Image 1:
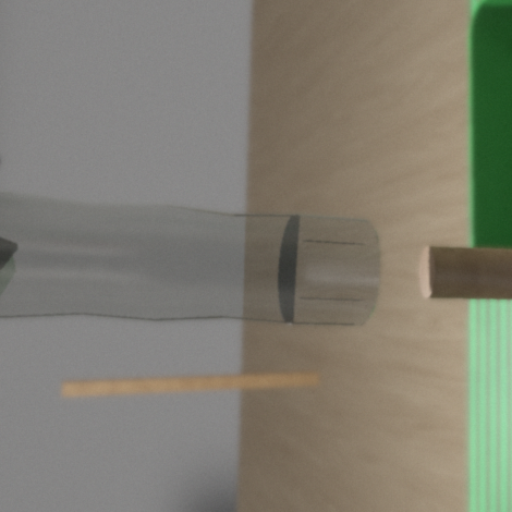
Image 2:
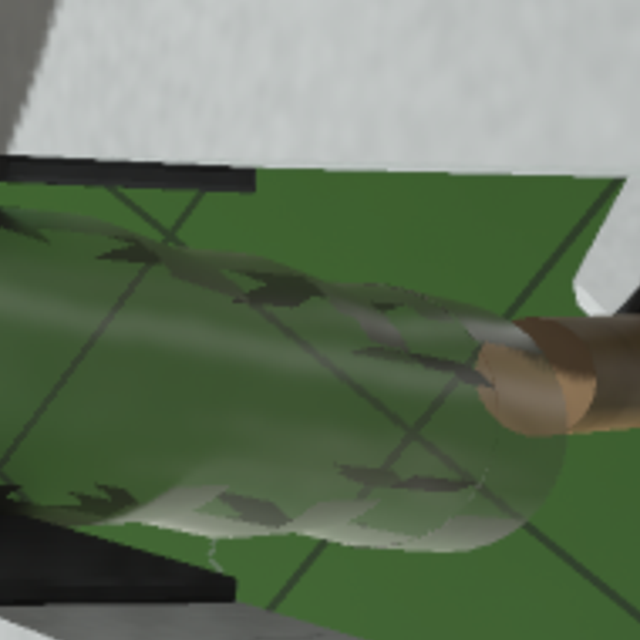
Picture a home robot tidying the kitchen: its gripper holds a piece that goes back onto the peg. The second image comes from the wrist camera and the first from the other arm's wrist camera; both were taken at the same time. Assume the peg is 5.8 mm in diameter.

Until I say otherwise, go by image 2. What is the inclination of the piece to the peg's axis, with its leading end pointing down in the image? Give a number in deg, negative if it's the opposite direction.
5

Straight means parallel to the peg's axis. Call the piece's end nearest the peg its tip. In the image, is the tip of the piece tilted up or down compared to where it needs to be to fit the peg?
down

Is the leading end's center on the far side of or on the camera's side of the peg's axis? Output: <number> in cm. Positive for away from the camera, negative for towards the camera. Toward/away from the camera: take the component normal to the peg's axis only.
0.18

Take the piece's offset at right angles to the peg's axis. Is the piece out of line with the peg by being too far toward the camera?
No

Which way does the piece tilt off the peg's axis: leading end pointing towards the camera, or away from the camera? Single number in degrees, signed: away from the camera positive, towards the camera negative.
4

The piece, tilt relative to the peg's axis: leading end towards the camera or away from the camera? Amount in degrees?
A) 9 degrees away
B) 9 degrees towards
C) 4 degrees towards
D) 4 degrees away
D

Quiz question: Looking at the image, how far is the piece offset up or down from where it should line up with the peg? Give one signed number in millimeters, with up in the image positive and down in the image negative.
-2.0 mm

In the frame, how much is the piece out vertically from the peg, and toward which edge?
2.0 mm, toward the bottom edge

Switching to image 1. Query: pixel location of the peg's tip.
[426, 272]

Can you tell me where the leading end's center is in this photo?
[363, 272]

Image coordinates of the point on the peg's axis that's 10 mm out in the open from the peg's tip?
[336, 269]

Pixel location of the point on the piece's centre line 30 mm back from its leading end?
[63, 257]

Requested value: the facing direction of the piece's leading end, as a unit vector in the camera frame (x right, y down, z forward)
[0.91, 0.07, 0.41]

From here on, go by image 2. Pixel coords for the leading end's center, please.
[439, 425]

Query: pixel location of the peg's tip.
[534, 376]

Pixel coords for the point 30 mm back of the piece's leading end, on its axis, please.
[114, 377]

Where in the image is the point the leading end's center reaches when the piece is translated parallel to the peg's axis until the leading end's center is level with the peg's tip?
[502, 420]

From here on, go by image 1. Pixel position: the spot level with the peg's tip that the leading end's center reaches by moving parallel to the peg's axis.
[419, 273]

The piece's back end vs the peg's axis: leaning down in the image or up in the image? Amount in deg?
up, 1 degree
